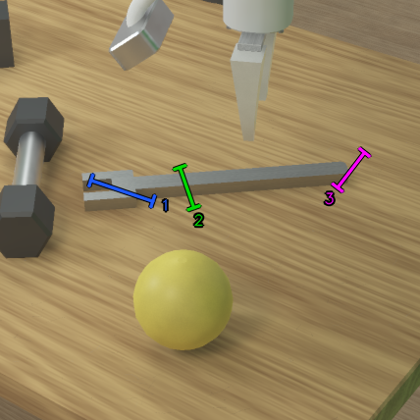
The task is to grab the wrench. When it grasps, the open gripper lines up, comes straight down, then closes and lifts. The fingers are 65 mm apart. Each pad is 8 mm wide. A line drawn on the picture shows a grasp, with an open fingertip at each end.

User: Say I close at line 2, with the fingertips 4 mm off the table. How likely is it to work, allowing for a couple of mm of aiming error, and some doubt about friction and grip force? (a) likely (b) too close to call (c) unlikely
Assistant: a
